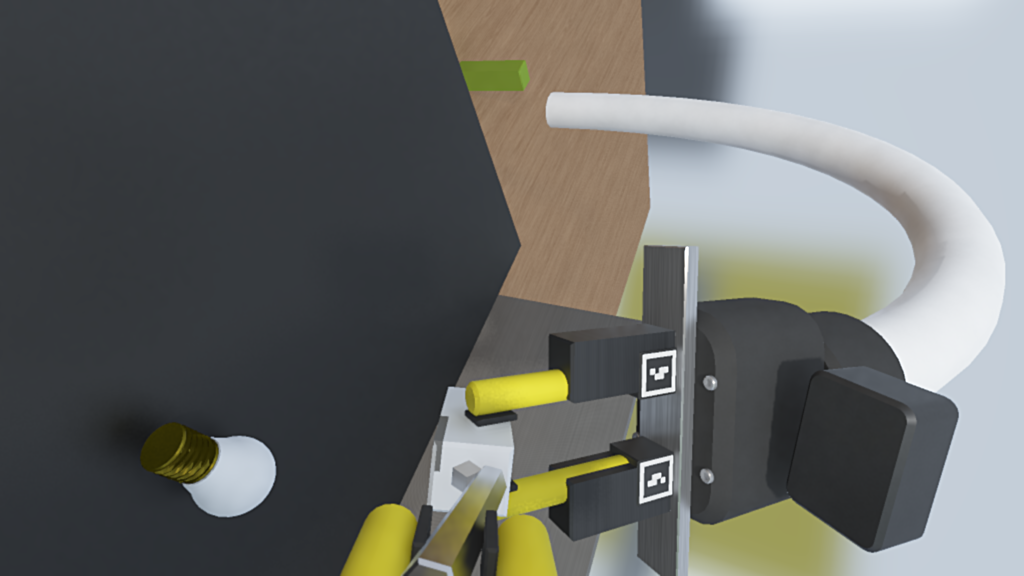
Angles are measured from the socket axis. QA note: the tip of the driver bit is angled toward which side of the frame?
Right
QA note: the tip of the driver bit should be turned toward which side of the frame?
Left
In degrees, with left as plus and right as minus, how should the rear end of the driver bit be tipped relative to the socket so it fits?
-8°
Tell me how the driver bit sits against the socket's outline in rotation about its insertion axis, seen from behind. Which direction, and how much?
Counterclockwise, 23 degrees
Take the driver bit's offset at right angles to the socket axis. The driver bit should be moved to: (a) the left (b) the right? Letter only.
a
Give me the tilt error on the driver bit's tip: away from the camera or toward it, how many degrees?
Away from the camera, 12°
